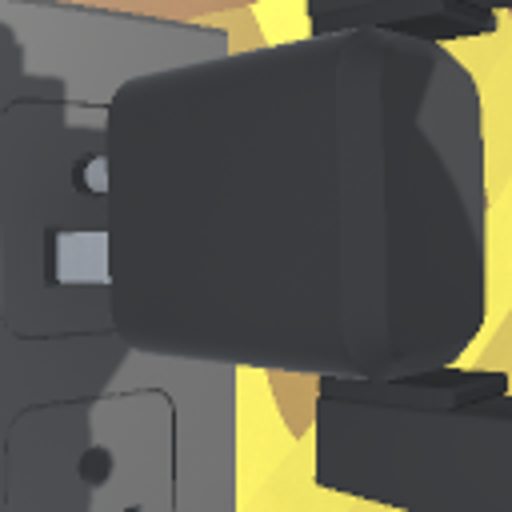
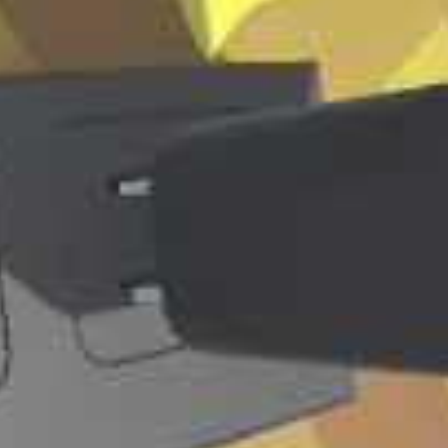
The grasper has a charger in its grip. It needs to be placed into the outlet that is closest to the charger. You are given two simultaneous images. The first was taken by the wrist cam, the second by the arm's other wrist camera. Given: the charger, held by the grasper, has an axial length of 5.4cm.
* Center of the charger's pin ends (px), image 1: (98, 218)
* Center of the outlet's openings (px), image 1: (91, 218)
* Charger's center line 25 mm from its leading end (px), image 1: (226, 212)
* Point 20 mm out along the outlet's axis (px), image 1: (189, 213)
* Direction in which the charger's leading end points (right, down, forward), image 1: [-0.61, 0.02, 0.79]
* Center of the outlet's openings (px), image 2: (174, 230)
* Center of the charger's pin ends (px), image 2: (179, 233)
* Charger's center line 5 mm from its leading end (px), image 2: (204, 231)
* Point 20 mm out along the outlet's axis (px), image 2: (283, 224)
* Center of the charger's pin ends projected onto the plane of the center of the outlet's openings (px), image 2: (174, 233)
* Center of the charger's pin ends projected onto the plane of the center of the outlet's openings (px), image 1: (93, 218)
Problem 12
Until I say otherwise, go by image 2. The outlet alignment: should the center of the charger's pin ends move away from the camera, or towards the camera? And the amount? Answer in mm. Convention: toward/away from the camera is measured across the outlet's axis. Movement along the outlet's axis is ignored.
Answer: 0 mm
